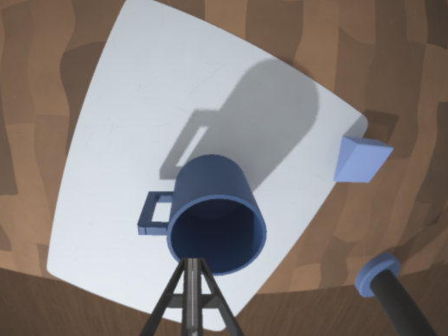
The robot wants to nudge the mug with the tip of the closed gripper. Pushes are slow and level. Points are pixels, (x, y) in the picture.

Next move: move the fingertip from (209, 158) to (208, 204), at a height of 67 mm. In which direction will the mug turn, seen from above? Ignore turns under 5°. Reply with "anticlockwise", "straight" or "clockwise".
straight
